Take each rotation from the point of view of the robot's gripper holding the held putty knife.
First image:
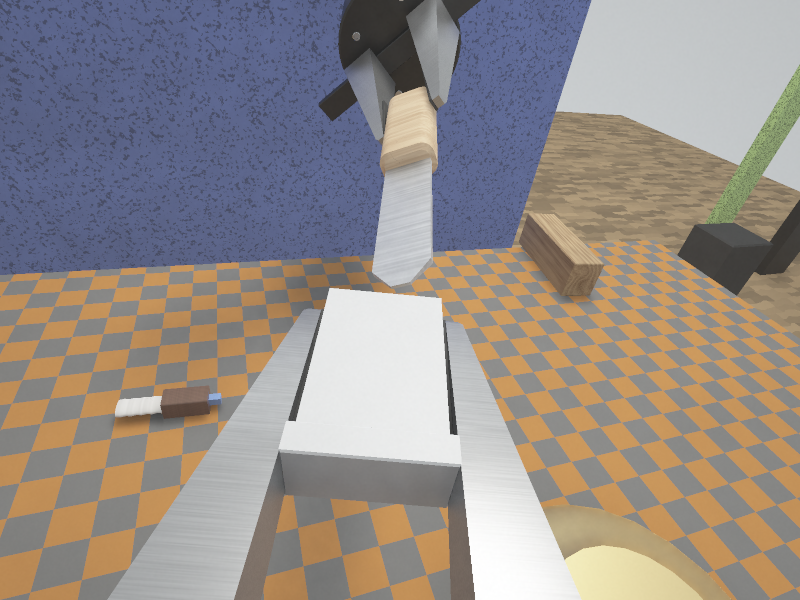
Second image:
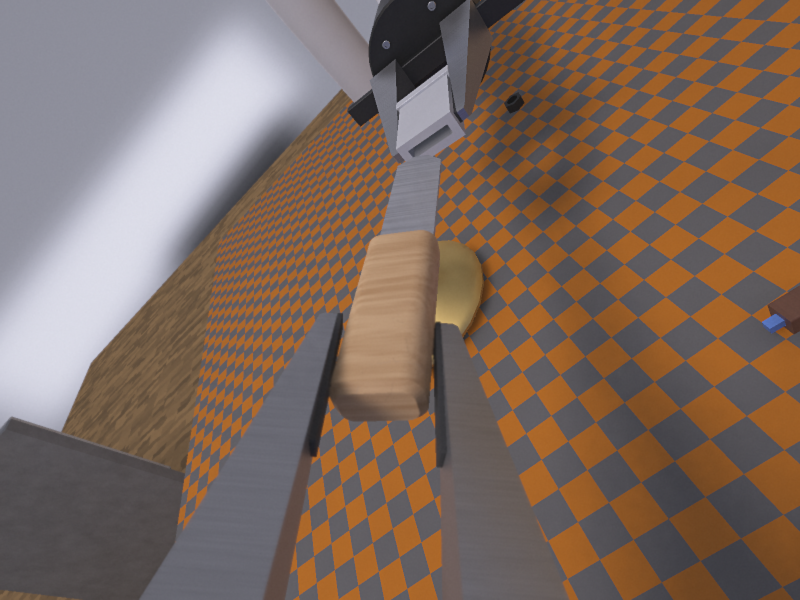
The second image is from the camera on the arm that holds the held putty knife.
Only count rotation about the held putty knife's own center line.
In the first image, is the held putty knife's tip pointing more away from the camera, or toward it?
toward

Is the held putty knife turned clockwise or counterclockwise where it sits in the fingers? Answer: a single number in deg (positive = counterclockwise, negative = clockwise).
17

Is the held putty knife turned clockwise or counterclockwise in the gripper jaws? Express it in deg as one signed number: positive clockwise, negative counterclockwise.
-17
